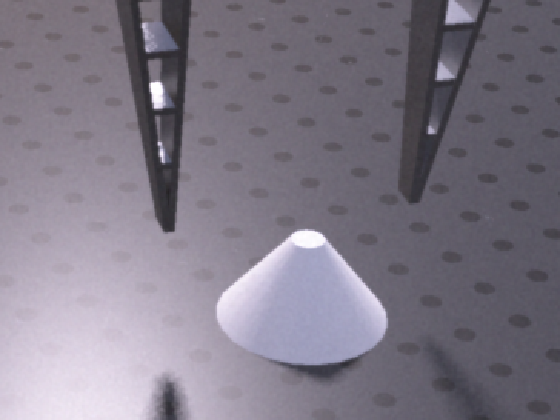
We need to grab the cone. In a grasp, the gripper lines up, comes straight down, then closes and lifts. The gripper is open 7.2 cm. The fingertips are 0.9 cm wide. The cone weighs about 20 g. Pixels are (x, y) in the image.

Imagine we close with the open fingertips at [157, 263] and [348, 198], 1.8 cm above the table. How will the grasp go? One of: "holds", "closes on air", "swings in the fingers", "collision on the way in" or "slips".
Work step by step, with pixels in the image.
Way in: clear.
Between the pads: nothing. They close 0.8 cm to the side of it.
Answer: closes on air
